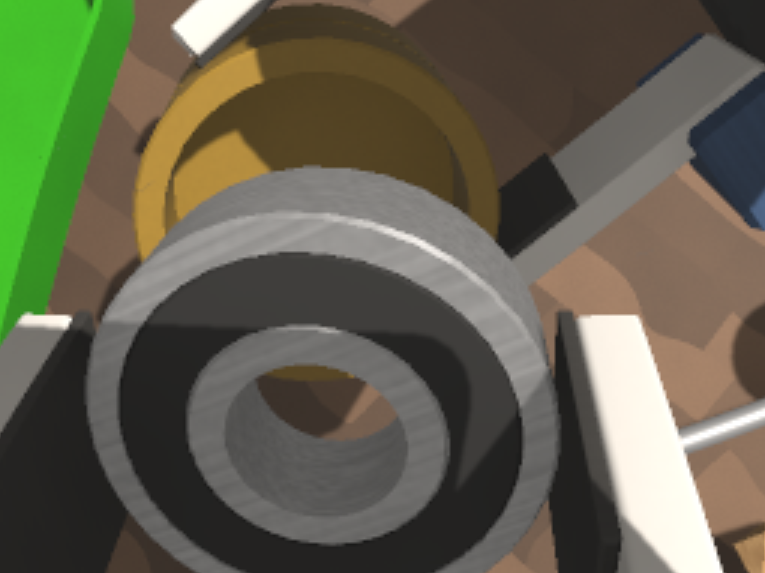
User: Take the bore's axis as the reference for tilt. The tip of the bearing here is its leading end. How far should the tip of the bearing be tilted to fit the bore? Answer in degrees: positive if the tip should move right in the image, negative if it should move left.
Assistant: -10°
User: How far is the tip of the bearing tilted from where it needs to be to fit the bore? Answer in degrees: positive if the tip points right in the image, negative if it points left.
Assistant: +10°
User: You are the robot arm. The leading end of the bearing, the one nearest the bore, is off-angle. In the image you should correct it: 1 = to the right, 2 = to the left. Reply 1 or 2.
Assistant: 2
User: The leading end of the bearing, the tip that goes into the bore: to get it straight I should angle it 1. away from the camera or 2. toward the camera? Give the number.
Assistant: 2
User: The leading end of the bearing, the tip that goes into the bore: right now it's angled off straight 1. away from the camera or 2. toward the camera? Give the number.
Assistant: 1
